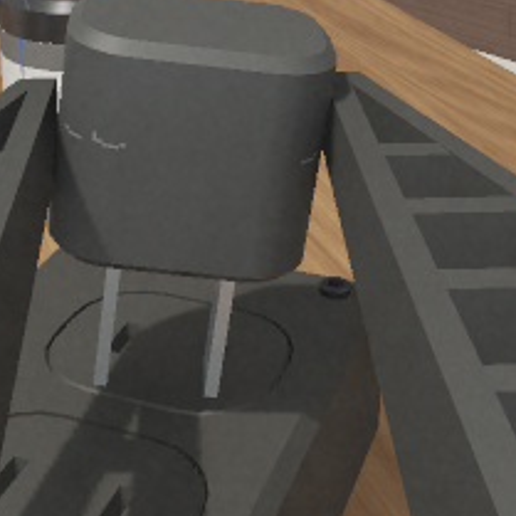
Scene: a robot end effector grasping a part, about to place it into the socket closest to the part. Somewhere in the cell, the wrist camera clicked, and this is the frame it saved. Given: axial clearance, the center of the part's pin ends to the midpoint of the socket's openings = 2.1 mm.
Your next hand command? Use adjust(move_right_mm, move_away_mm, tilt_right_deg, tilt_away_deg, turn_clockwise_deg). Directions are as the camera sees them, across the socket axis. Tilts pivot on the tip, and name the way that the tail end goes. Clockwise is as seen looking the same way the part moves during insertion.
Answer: adjust(1.7, 9.3, -8, 2, 23)
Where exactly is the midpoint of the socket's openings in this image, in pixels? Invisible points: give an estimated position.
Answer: (169, 347)
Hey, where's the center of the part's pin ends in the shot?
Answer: (155, 377)
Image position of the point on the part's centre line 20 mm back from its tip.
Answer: (176, 225)
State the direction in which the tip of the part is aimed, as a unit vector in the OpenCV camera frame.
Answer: [-0.12, 0.94, 0.32]
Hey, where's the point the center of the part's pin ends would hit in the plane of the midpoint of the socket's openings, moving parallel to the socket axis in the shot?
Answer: (155, 392)
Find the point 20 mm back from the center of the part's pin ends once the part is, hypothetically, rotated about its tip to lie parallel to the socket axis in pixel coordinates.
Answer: (151, 221)
